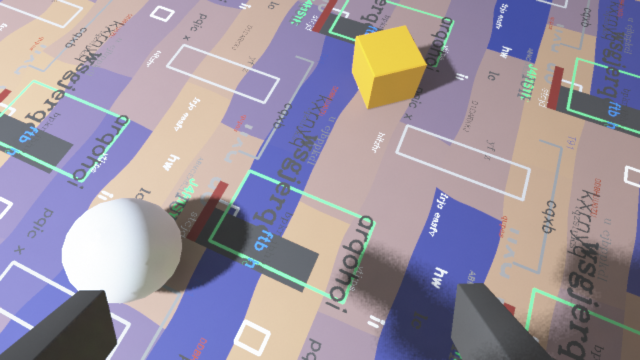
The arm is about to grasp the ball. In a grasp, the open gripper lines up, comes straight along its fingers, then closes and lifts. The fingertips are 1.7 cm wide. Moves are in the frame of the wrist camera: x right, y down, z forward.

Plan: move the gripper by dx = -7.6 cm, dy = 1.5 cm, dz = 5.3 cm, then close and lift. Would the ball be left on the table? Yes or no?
Yes

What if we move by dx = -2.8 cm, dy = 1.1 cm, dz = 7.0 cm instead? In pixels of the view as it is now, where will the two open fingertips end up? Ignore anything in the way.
(144, 280) and (332, 276)

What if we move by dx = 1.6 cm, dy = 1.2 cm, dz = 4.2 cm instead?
(223, 303) and (452, 299)

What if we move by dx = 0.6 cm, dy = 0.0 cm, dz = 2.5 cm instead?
(176, 287) and (442, 282)

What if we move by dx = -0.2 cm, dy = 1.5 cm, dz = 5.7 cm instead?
(191, 298) and (396, 294)

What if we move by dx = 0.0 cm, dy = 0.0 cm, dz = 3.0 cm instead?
(165, 281) and (419, 277)

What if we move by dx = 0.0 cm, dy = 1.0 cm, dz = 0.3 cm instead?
(119, 349) and (449, 343)
